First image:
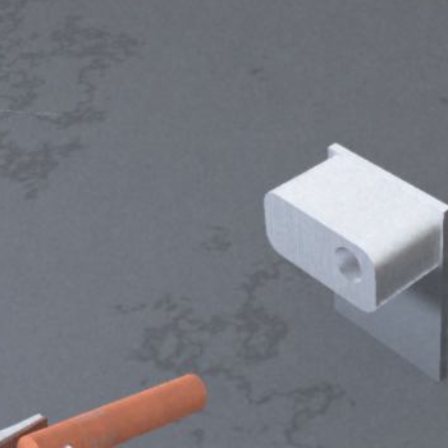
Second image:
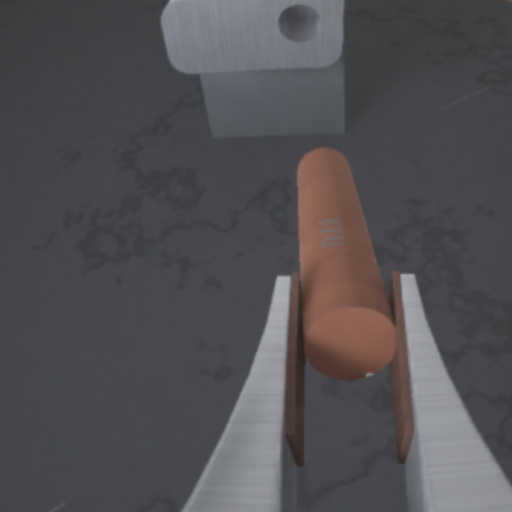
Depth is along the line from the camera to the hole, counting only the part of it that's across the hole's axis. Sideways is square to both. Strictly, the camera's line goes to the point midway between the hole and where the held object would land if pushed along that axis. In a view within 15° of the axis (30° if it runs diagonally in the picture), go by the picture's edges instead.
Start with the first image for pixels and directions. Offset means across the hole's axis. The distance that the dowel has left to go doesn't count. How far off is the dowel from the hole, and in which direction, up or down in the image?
8.5 mm down
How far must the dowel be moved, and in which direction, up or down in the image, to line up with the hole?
8.5 mm up
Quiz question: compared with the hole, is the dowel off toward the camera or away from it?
Toward it
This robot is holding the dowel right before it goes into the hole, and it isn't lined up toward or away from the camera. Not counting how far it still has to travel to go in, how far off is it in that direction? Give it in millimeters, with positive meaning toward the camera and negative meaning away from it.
+7.8 mm
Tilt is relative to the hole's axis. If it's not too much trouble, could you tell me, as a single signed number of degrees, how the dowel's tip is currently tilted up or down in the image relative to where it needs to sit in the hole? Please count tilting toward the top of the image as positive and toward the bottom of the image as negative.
-10°
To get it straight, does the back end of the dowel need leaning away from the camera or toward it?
Away from the camera
